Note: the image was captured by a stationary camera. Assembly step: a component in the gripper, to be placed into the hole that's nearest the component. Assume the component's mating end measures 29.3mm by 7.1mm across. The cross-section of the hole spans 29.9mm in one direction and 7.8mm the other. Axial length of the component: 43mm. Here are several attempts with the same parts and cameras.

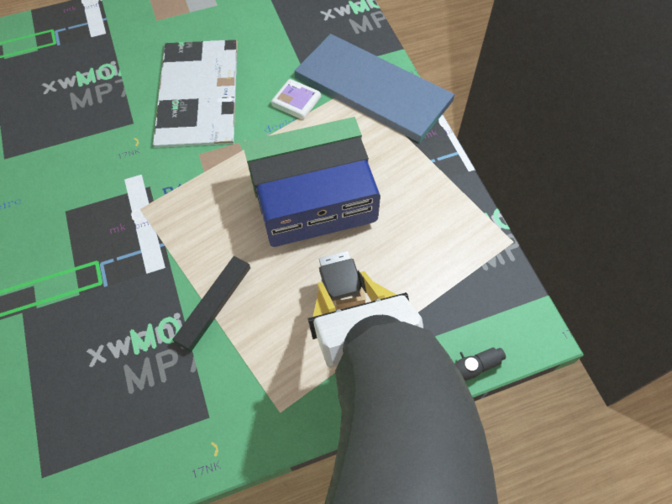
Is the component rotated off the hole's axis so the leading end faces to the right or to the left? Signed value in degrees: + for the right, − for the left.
0

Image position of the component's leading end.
[333, 256]

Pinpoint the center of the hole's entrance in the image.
[322, 220]

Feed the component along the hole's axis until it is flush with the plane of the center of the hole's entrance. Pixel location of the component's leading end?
[322, 220]

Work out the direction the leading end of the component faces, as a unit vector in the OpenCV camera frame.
[-0.27, -0.85, 0.45]

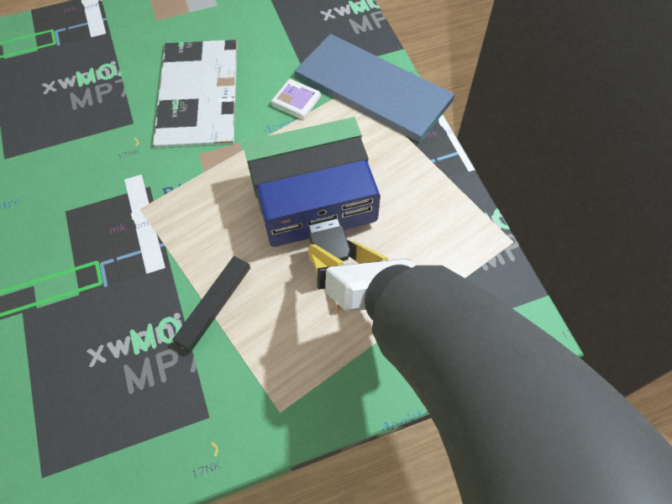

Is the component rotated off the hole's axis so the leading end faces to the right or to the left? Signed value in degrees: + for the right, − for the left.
0

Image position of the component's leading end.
[323, 223]

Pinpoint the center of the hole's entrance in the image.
[322, 220]

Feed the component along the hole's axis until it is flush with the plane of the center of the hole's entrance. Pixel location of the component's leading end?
[322, 220]

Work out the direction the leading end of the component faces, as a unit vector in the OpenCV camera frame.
[-0.27, -0.85, 0.45]
